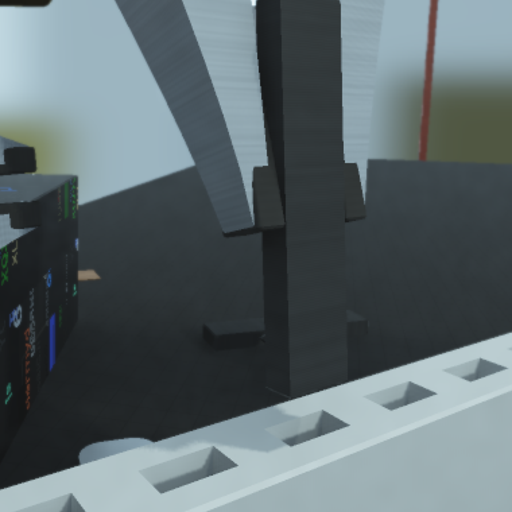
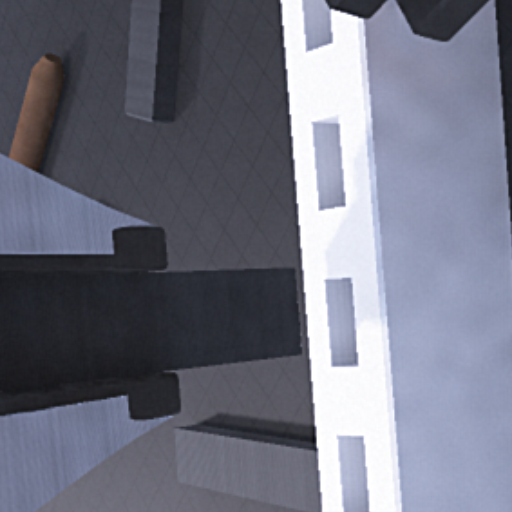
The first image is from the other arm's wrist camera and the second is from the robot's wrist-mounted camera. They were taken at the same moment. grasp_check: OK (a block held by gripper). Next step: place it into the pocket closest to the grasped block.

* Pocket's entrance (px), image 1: x=307, y=427
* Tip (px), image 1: x=307, y=386
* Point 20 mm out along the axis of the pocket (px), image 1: x=312, y=333
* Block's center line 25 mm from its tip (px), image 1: x=304, y=260
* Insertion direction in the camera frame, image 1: [-0.02, 0.99, 0.14]
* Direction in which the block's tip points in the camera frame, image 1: [0.03, 1.00, 0.06]
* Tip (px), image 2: x=288, y=312
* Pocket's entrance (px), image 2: x=341, y=322
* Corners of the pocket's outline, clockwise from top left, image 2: x=324, y=279, x=351, y=276, x=358, y=367, x=331, y=367
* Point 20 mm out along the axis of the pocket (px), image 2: x=250, y=331
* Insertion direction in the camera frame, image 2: [0.72, -0.09, 0.69]
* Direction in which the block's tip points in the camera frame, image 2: [0.64, -0.08, 0.76]
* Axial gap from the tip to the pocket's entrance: 10.2 mm
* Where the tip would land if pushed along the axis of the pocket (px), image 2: x=332, y=308
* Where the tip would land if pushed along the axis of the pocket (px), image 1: x=305, y=435
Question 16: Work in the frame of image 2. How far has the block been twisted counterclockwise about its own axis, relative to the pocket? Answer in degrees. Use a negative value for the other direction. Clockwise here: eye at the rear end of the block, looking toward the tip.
0
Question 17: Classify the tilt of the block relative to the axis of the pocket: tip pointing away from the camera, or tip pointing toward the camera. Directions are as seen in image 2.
Away
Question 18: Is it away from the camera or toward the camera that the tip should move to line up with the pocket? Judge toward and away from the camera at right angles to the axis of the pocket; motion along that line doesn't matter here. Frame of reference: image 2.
Toward
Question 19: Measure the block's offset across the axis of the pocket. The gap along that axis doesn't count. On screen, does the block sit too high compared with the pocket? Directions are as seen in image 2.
Yes
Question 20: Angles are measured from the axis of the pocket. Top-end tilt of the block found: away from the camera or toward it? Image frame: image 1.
The top end is tilted 4° away from the camera.
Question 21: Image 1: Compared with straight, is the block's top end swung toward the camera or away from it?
The top end is swung away from the camera.
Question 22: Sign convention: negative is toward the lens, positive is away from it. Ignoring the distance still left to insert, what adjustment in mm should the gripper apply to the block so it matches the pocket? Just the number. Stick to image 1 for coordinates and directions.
3.4
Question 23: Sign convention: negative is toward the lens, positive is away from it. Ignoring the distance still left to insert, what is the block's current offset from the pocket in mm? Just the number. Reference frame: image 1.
-3.4
